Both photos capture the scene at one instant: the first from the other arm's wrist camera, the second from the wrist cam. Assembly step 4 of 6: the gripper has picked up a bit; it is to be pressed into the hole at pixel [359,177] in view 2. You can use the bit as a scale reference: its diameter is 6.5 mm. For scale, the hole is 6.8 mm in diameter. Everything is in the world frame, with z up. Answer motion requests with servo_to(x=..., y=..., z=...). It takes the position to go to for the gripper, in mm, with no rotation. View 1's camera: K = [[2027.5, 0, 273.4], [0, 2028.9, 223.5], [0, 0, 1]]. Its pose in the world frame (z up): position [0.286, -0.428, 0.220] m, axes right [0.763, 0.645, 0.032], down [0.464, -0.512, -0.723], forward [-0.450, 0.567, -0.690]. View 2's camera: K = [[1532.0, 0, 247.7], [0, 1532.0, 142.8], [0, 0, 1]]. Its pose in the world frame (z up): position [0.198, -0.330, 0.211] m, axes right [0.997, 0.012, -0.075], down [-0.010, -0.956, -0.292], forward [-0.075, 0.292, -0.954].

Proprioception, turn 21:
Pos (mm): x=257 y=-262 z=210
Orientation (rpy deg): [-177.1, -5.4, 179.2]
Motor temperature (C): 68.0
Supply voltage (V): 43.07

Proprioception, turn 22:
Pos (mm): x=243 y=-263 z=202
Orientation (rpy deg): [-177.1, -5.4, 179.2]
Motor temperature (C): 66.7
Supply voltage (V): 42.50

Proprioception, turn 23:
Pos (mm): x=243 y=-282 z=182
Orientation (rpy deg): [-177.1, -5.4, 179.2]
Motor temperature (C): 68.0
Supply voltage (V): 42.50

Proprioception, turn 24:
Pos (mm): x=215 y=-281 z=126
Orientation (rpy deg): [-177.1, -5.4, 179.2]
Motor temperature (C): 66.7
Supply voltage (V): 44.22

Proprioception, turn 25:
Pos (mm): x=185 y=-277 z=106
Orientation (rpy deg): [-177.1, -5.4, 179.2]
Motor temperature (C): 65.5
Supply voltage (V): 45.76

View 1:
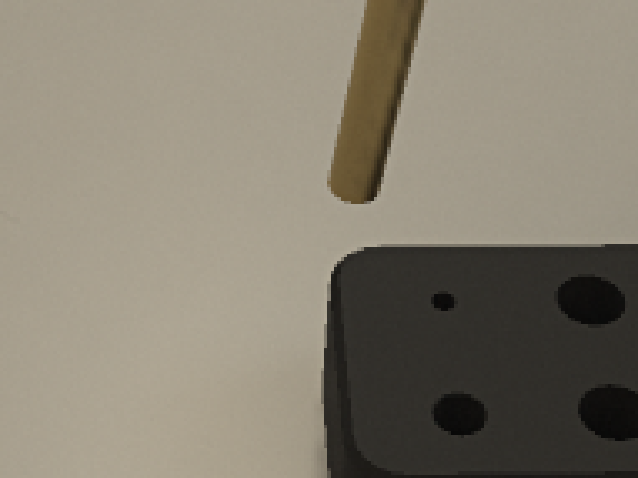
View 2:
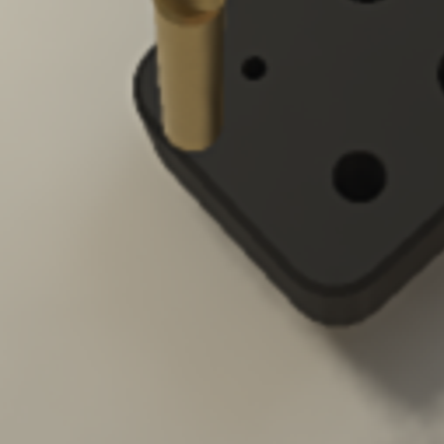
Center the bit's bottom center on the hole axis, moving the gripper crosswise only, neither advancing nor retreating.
servo_to(x=203, y=-275, z=106)
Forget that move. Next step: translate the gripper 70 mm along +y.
servo_to(x=185, y=-207, z=106)
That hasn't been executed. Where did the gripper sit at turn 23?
x=243 y=-282 z=182
